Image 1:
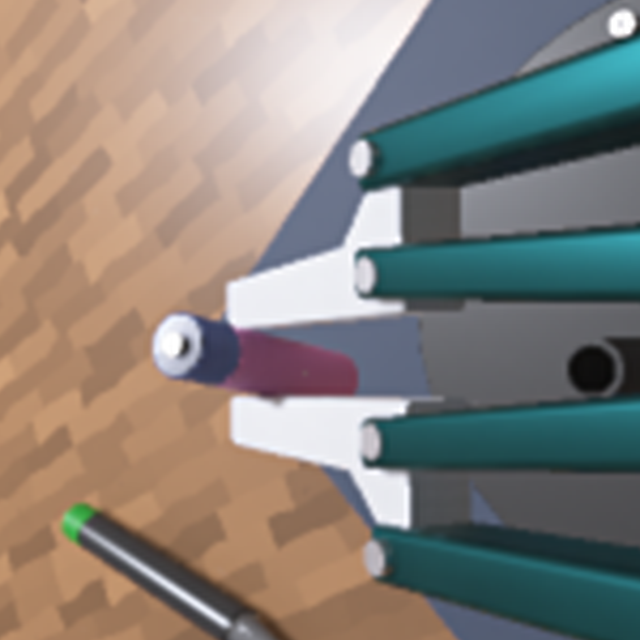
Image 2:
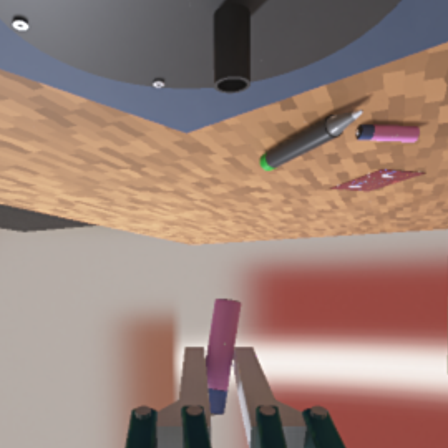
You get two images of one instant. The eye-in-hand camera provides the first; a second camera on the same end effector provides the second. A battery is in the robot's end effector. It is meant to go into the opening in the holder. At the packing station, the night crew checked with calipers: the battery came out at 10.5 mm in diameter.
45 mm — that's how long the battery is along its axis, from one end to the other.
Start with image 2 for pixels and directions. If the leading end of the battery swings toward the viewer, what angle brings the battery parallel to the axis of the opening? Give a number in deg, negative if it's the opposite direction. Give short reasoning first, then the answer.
If it were straight, the battery would be seen about 91° from end-on
It's seen about 84° from end-on
Its rear end leans 91 - 84 = 7° toward the viewer, so its leading end points away from the viewer
So: 7

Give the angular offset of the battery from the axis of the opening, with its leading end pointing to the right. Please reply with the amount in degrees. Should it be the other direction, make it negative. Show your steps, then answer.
Leading end at [228, 300]
30 mm back along its center line: [216, 376]
If it were straight, that would be at [228, 376]
The difference has a component of 12.2 px to the left
At about 2.55 px/mm, that's 12.2 / 2.55 = 4.8 mm
Its rear end leans asin(4.8 / 30) = 9° that way, so its leading end points to the right
So: 9
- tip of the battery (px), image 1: [334, 381]
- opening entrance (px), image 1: [591, 370]
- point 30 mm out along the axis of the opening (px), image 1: [516, 376]
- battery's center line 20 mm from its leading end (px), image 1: [268, 366]
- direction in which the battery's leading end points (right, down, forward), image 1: [0.72, 0.13, 0.68]
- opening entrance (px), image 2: [232, 85]
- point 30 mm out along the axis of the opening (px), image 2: [232, 167]
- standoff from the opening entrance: 80.2 mm
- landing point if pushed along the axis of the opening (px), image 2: [227, 92]
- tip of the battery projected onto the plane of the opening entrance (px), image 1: [566, 364]
